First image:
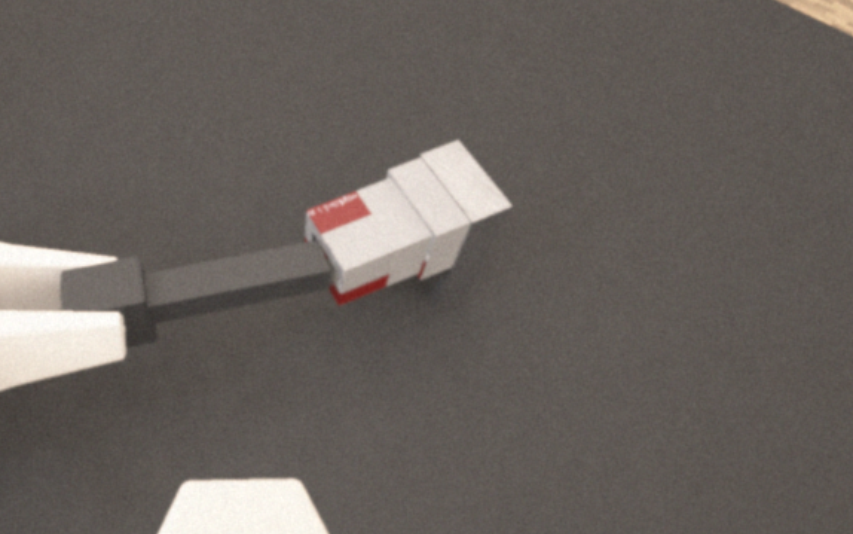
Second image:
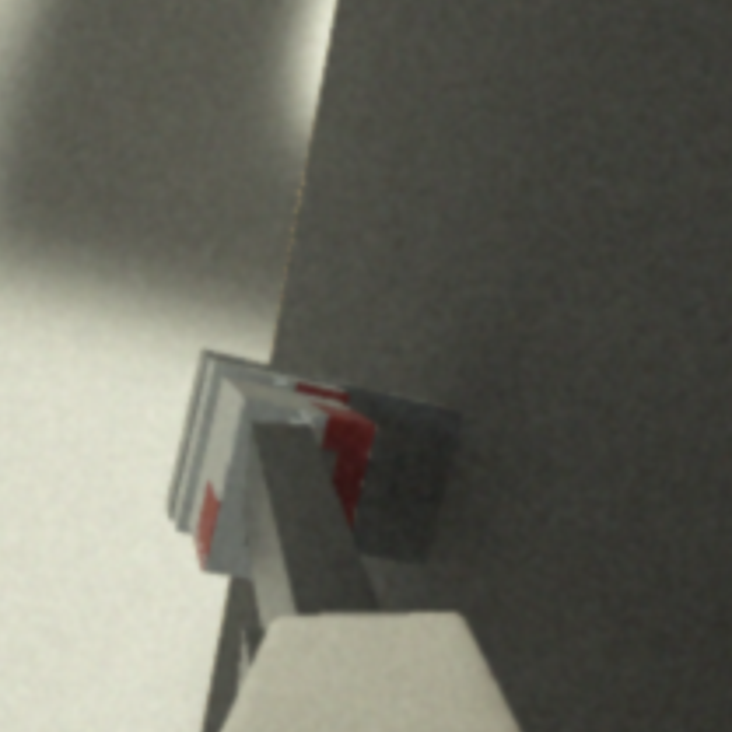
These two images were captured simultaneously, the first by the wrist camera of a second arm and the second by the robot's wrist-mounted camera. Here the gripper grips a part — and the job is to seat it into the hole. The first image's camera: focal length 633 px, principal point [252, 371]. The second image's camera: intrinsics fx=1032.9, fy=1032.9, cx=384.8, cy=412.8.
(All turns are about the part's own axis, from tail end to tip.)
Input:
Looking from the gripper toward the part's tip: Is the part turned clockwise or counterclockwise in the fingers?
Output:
Clockwise
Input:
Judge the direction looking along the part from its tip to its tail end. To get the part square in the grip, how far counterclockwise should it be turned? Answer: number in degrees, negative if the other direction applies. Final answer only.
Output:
-8
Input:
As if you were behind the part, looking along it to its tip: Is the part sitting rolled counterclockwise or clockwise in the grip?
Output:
Clockwise
